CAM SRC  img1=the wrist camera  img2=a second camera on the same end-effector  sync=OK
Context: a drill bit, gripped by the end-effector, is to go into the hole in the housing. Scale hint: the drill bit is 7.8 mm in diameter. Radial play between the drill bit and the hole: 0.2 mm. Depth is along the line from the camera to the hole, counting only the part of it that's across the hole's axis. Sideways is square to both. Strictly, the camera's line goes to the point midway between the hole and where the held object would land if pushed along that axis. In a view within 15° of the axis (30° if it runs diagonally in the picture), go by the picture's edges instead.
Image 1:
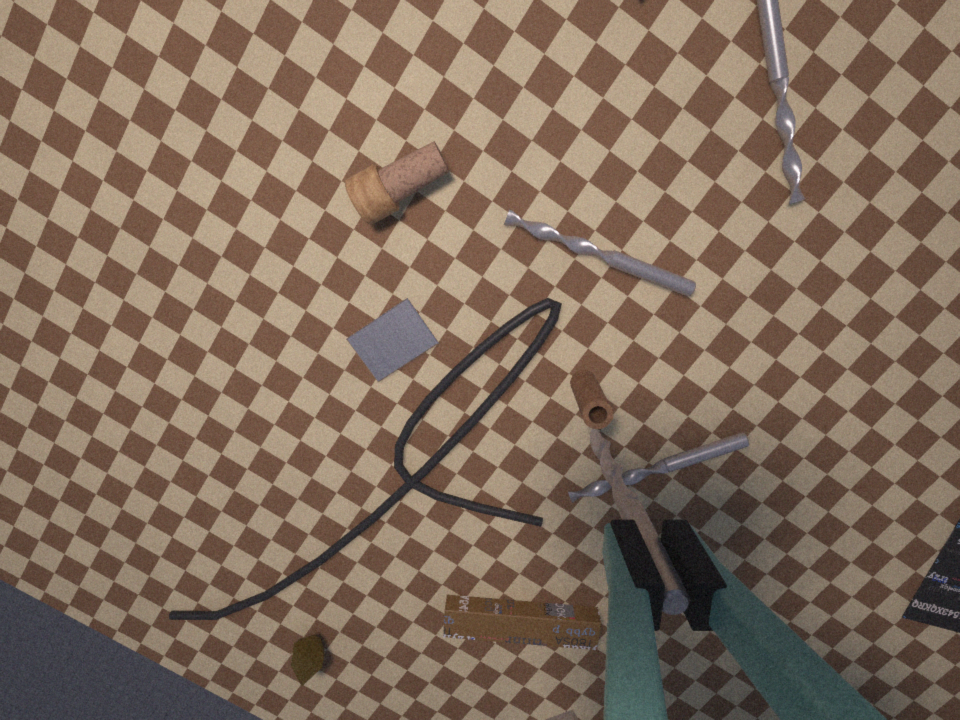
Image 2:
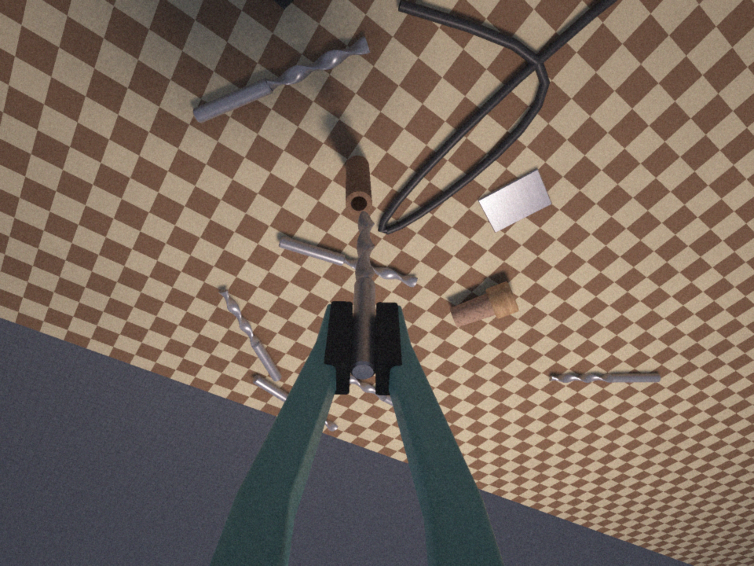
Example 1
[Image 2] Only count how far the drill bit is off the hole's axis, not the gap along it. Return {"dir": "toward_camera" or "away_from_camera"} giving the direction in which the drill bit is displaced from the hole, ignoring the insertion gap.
{"dir": "toward_camera"}
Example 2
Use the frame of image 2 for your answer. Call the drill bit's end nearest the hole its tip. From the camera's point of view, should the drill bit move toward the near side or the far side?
Toward the far side.
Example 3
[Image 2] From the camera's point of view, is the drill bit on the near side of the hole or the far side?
The near side.
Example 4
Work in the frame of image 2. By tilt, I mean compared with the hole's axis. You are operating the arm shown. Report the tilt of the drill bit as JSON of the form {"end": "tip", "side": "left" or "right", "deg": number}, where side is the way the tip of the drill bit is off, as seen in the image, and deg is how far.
{"end": "tip", "side": "right", "deg": 2}
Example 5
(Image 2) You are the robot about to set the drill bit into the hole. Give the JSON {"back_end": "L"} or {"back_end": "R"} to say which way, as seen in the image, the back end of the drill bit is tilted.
{"back_end": "L"}
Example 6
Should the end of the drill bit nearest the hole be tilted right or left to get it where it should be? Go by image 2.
left
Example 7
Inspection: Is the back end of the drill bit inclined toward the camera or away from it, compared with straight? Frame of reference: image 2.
The back end is inclined 2° toward the camera.
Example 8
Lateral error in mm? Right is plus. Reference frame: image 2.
3 mm
